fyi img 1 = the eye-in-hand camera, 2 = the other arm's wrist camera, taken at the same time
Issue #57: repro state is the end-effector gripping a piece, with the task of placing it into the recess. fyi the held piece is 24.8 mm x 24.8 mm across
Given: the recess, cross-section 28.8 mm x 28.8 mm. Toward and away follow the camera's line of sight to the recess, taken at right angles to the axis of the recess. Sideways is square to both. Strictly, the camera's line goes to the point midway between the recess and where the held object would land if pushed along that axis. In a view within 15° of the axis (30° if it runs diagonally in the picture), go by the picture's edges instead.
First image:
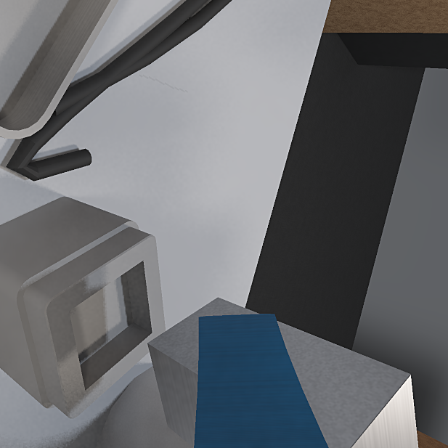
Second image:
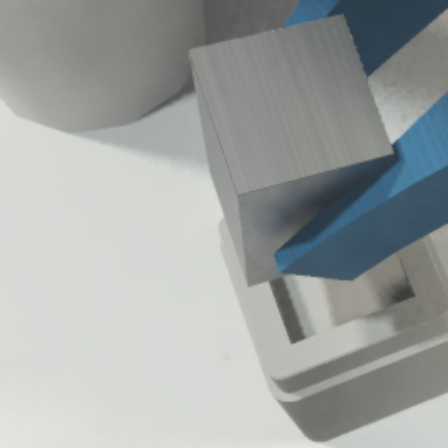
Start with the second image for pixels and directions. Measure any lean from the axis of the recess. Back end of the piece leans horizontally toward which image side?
Right
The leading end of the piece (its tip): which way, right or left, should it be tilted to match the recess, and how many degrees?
Right, 8.5°
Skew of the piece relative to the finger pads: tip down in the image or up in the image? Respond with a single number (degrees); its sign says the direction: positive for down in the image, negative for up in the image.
-11.3
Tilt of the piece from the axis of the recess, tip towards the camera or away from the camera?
away
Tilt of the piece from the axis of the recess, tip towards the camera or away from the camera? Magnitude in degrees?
away, 12.2°
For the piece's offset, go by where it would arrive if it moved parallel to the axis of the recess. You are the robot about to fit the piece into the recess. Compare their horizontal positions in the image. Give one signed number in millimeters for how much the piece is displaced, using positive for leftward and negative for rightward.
+3 mm
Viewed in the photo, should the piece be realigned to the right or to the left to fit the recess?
Right
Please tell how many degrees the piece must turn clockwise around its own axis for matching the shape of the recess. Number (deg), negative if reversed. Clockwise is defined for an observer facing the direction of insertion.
-1.2
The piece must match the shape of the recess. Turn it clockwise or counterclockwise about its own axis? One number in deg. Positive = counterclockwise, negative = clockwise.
1.2
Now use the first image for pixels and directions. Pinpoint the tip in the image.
(193,359)
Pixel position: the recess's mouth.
(115,323)
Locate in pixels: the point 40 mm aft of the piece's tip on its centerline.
(321,435)
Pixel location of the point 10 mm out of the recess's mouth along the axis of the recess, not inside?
(138,337)
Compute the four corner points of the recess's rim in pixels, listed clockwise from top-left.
(69,311), (143,260), (152,332), (85,390)
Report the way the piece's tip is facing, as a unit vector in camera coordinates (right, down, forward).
[-0.62, -0.04, 0.78]
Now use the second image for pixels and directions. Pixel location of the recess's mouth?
(332,264)
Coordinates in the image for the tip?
(290,212)
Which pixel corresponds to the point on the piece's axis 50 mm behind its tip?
(292,110)
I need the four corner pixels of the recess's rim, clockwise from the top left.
(251,233), (371,188), (415,296), (291,344)
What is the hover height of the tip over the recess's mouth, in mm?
27 mm
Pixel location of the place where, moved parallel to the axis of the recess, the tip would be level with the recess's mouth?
(317,266)
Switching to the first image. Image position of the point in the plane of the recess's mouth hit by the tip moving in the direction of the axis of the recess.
(123,319)
